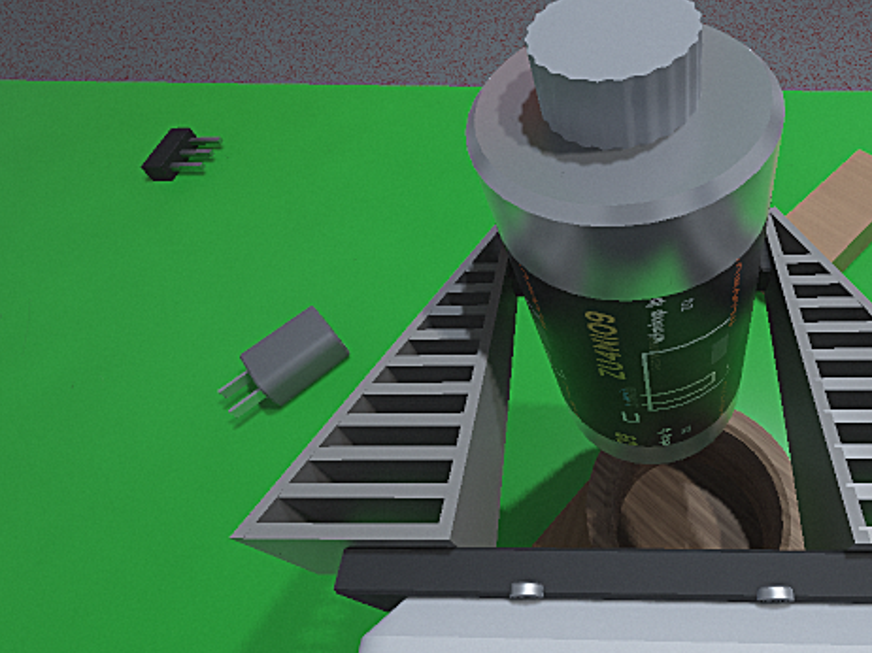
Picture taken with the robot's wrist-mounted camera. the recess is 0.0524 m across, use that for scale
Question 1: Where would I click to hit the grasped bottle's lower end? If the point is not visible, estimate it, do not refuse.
(649, 375)
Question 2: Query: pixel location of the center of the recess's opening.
(695, 504)
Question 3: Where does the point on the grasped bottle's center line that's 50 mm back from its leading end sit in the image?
(639, 278)
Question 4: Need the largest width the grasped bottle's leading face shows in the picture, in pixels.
161 px
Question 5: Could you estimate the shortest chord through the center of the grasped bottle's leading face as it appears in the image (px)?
152 px
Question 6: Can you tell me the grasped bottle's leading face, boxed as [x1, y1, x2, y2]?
[570, 306, 731, 458]
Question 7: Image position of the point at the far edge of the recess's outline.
(699, 421)
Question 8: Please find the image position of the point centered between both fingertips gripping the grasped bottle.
(636, 223)
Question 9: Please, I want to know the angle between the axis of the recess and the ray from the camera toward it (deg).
14°
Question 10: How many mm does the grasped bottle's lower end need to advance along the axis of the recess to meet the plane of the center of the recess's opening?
Unclear from nearly end-on: probably 31 to 52 mm. A side view would settle it.
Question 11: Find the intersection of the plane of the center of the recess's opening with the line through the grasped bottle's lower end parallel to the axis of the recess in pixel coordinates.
(650, 422)
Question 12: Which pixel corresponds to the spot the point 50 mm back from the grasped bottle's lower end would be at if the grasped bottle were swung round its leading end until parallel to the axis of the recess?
(648, 278)
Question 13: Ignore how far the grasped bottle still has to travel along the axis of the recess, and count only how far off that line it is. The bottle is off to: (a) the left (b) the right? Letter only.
a
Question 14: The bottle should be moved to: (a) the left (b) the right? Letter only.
b
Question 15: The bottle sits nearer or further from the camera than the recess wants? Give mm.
Further, 23.4 mm.
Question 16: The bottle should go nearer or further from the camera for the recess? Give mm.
Nearer, 23.4 mm.
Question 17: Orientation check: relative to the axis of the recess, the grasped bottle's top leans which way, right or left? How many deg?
Left, 2°
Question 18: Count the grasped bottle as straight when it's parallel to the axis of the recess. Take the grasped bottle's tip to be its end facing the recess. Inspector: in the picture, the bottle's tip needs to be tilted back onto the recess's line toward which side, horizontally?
Left
